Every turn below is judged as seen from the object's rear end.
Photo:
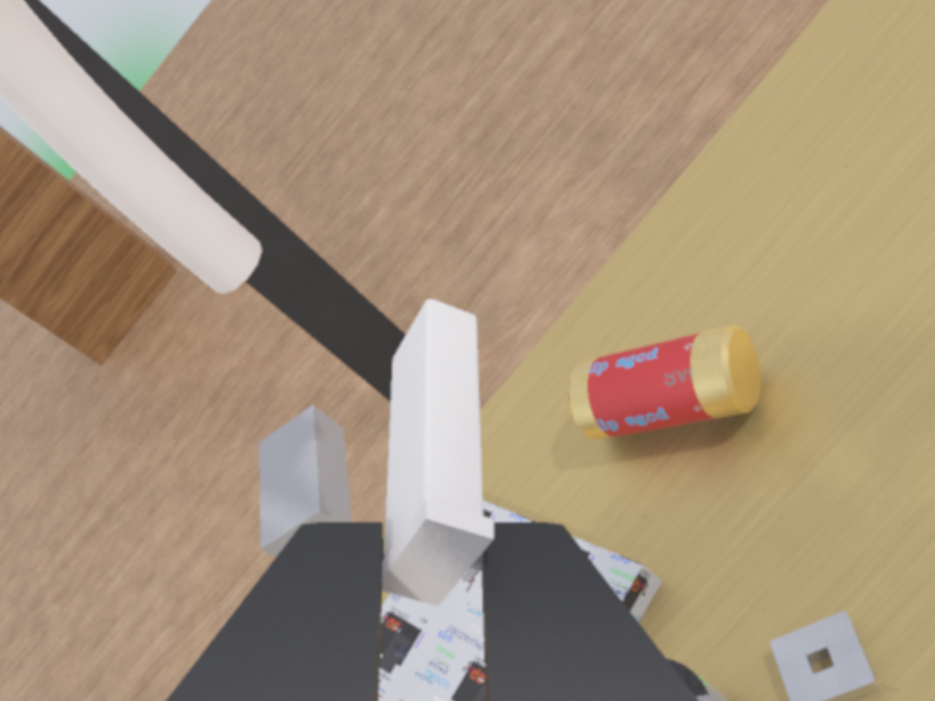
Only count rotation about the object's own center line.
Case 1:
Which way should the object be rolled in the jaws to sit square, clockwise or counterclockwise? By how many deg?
25° counterclockwise

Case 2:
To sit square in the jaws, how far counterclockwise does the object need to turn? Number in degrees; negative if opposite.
25
